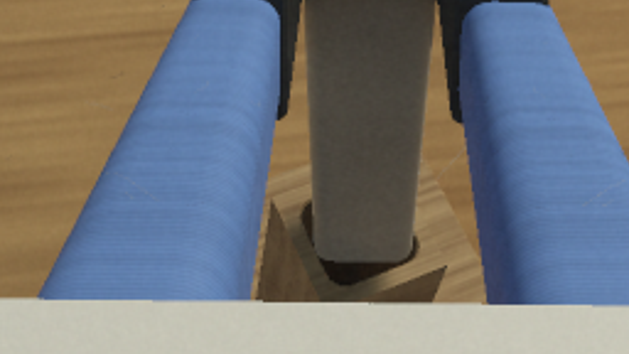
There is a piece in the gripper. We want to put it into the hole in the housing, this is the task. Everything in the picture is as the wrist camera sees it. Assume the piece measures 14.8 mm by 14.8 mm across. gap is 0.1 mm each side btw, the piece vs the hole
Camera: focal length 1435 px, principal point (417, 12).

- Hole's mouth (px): (359, 231)
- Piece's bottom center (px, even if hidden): (363, 218)
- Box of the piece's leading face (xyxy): [319, 178, 406, 259]
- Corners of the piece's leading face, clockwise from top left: (321, 178), (406, 179), (406, 259), (319, 258)
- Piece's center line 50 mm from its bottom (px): (368, 49)
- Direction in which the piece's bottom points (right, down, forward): [-0.04, 0.54, 0.84]
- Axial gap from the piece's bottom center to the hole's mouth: 4 mm
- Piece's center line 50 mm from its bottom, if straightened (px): (413, 36)
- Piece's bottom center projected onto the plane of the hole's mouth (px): (360, 231)
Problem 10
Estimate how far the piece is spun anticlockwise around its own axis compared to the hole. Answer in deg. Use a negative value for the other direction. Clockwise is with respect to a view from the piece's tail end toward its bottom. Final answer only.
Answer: -26
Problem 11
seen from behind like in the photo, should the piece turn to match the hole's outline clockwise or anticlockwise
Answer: anticlockwise
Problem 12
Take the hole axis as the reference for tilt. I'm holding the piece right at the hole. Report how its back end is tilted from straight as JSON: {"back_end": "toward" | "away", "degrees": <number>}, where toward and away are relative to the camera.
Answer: {"back_end": "toward", "degrees": 4}
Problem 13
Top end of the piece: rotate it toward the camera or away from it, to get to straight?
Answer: Away
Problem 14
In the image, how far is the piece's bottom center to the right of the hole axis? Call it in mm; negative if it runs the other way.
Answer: 0
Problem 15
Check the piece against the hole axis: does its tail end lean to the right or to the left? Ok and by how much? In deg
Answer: Left, 6 deg
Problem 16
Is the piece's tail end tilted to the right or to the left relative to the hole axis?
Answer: Left
